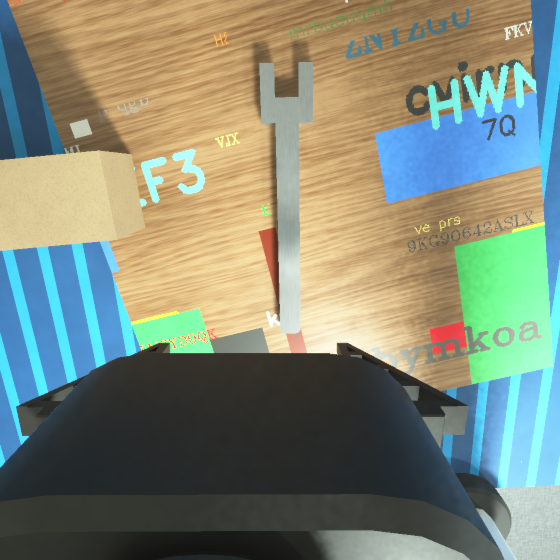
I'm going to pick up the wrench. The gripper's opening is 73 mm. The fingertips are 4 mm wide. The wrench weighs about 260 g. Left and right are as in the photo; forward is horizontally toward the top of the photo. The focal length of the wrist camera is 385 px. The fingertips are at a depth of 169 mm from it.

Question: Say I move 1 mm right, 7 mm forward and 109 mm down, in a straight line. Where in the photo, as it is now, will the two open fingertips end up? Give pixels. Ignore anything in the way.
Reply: (211, 269) and (315, 269)

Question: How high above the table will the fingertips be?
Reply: 28 mm

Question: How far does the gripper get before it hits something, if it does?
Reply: All the way
